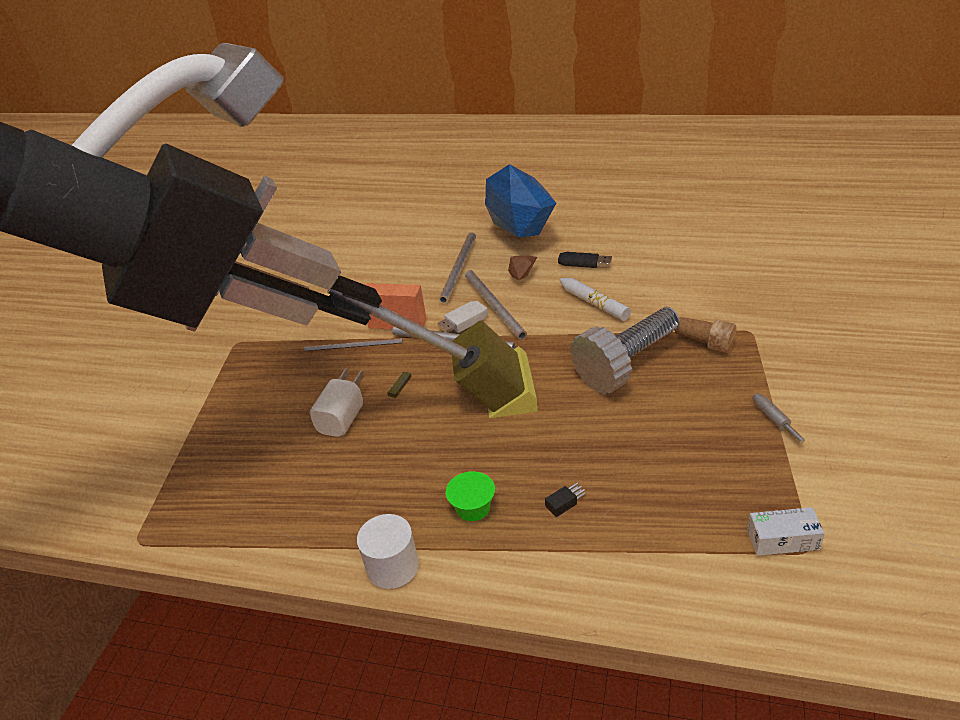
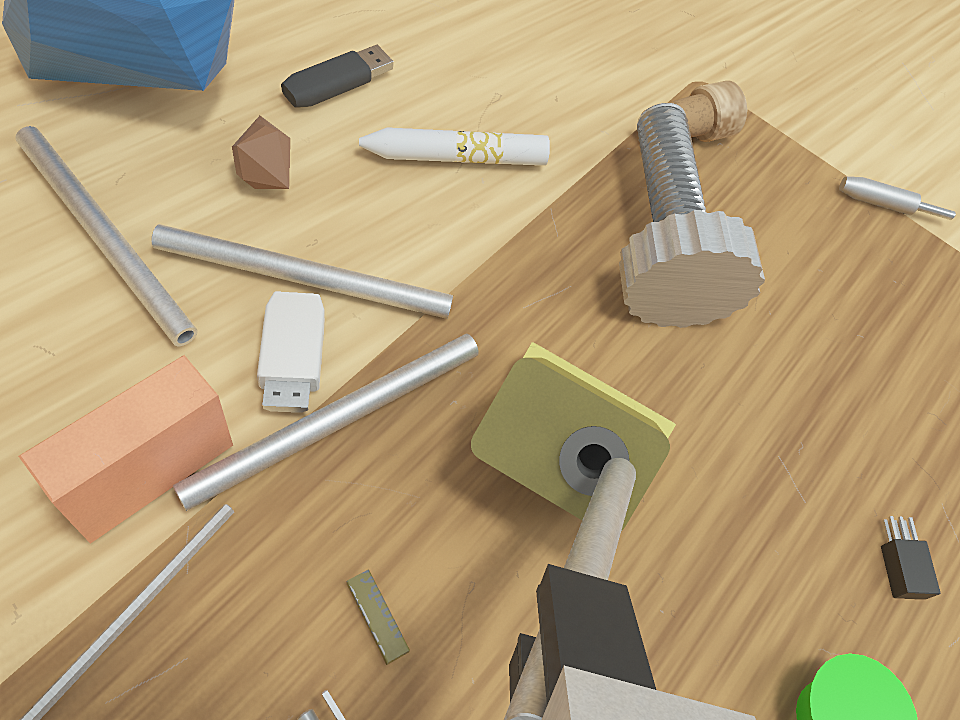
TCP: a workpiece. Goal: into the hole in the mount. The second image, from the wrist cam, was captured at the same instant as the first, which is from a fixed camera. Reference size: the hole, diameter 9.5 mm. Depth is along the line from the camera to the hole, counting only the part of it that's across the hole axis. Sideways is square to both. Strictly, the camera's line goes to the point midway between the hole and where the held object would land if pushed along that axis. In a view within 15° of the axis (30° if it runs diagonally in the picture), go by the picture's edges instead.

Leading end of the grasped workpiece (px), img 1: (463, 354)
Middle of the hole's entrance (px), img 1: (468, 356)
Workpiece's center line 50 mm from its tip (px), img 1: (402, 323)
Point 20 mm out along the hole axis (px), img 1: (450, 340)
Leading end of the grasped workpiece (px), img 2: (619, 473)
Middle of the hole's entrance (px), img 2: (594, 461)
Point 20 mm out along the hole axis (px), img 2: (592, 471)
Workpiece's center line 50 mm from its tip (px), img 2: (590, 560)
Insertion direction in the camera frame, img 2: [0.15, 0.00, 0.99]
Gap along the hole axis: 8.7 mm
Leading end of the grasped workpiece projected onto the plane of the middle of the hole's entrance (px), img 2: (618, 469)
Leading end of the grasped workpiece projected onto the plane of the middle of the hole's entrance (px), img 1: (471, 360)
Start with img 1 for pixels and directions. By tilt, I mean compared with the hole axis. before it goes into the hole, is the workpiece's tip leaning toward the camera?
yes
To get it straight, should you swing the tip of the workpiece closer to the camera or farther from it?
farther
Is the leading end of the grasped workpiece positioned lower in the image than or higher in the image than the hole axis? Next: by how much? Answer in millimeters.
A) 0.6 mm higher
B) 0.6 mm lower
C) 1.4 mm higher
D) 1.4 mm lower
D
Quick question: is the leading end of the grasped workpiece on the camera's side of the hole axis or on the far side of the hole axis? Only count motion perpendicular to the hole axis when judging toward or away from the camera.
Camera's side
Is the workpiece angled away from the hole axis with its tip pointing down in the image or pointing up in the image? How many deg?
Up, 13°
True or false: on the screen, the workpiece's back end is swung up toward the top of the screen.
False
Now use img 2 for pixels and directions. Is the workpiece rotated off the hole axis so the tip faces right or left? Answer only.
Right
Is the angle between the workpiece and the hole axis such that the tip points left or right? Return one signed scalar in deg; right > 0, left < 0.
7
